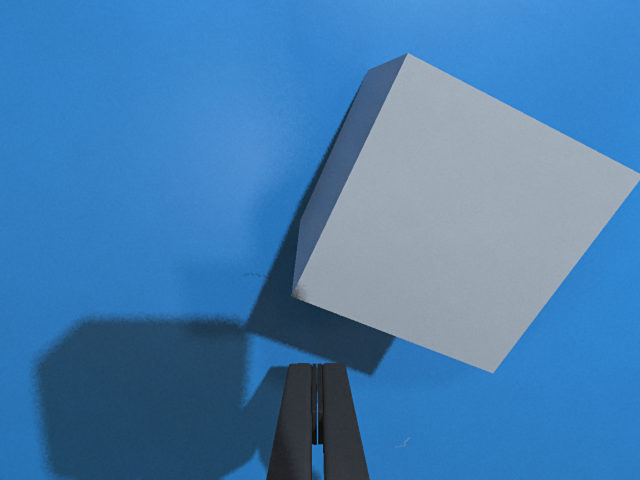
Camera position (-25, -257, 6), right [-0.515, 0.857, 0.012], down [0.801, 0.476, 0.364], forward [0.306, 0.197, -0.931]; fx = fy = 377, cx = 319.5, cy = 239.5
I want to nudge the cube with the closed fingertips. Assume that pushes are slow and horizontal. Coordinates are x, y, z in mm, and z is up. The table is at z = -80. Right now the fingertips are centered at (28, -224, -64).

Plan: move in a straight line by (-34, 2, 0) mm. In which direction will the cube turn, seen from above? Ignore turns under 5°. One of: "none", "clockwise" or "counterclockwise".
counterclockwise

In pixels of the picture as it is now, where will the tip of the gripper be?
(407, 269)

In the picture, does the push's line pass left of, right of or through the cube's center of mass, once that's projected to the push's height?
Right of it

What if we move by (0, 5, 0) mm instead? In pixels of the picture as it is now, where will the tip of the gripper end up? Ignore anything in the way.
(333, 386)

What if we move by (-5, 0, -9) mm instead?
(328, 339)

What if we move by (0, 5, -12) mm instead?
(333, 354)
